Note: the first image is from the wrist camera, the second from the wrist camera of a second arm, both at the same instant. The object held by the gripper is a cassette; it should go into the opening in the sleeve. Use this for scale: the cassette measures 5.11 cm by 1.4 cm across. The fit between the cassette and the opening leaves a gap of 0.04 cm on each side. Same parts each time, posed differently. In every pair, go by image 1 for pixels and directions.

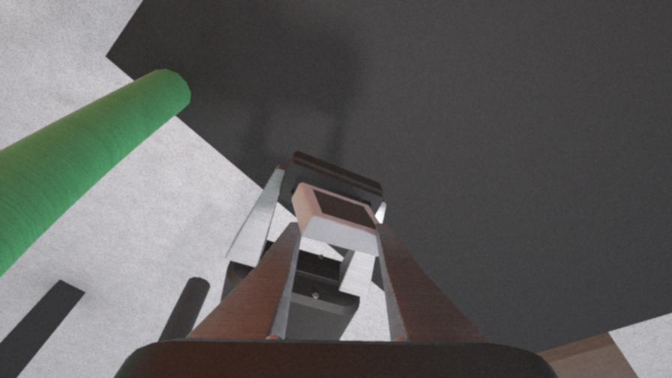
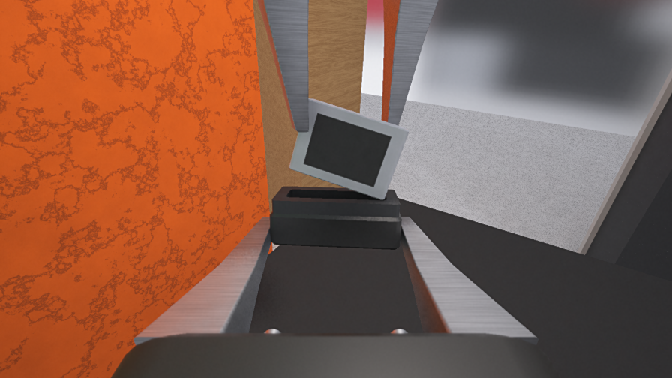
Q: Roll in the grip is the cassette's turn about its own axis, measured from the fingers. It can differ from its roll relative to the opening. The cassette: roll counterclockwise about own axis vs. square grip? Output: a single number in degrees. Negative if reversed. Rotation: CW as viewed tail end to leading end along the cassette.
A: -28
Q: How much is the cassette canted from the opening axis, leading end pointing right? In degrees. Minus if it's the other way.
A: -15
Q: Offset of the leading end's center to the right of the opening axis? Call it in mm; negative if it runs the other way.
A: 0.3
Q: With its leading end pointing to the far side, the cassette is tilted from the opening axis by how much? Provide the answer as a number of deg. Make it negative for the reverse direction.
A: -6
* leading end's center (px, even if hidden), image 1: [331, 203]
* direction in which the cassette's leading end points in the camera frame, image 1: [-0.26, -0.48, 0.84]

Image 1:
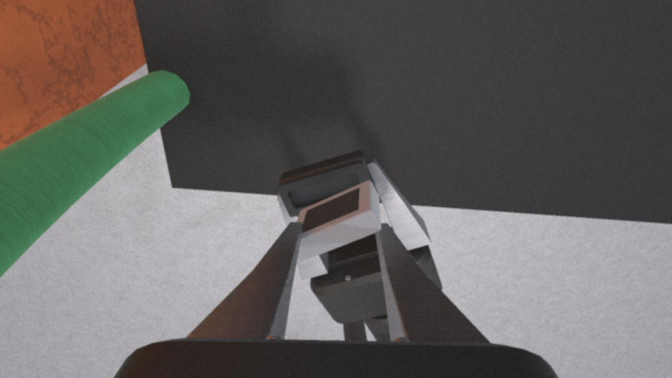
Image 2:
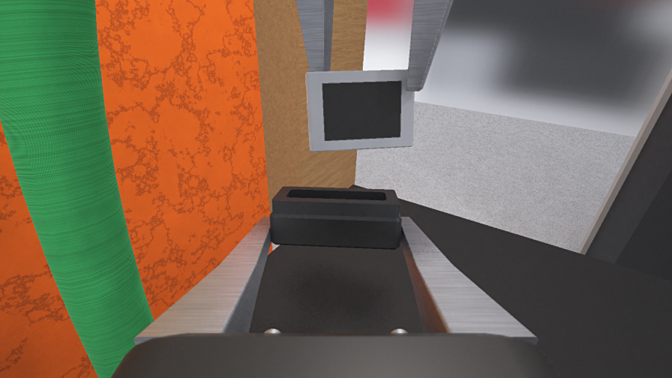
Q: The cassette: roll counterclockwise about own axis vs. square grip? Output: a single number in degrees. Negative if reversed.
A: 29
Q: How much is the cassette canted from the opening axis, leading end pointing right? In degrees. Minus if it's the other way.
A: 3
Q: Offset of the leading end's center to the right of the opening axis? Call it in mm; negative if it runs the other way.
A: 10.5
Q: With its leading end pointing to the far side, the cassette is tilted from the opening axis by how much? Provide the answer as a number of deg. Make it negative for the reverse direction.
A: -1
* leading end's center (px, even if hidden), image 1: [338, 204]
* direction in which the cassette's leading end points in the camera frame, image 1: [0.09, -0.45, 0.89]

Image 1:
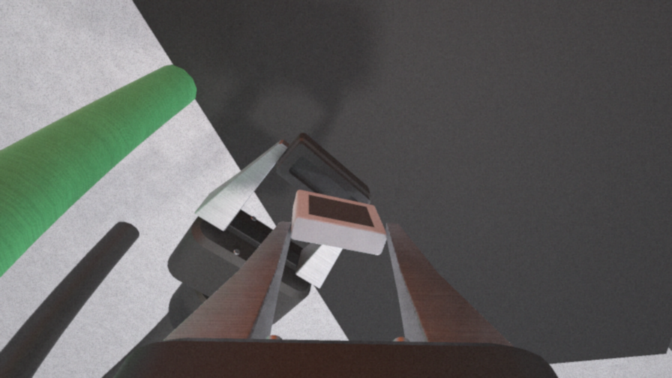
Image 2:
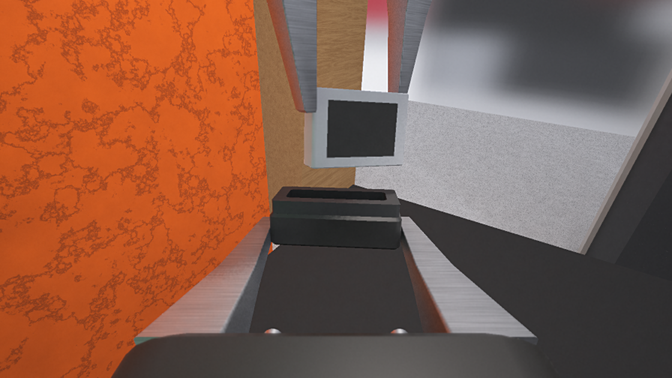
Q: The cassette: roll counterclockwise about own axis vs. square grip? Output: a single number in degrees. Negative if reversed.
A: -15
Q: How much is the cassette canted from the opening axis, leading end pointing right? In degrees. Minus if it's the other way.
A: -3
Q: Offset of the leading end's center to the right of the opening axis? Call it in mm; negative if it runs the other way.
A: 6.1
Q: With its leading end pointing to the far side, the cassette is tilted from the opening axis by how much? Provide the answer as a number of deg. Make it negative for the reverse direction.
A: 1
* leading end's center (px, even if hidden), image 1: [334, 207]
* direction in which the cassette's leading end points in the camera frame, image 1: [-0.08, -0.39, 0.92]

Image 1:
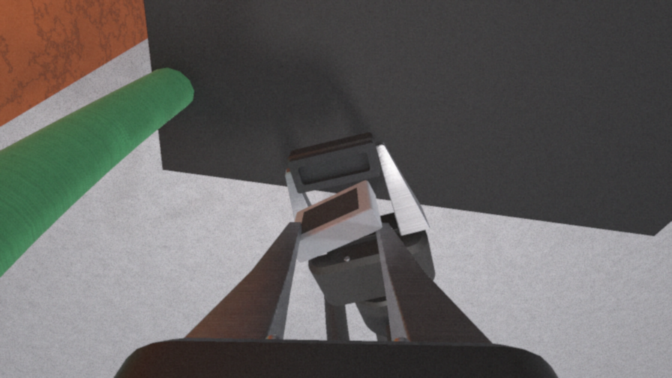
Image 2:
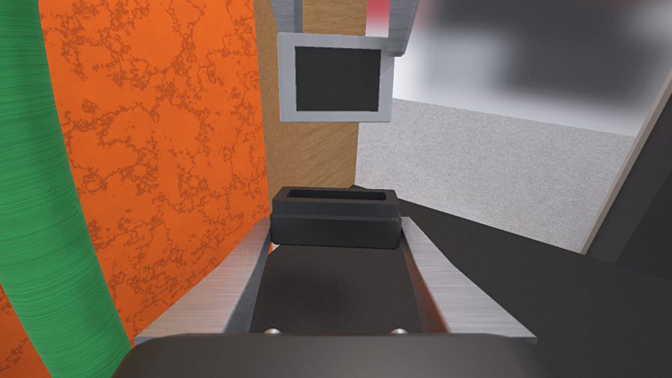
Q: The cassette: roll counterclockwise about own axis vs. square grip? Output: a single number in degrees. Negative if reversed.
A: 28
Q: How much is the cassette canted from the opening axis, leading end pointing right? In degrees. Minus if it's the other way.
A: 0
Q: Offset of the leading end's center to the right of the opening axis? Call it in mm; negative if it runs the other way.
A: 1.9
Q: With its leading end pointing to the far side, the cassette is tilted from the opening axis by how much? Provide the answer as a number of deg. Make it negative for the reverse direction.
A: 0
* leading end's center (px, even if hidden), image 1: [335, 204]
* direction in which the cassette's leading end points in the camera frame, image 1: [0.01, -0.43, 0.90]
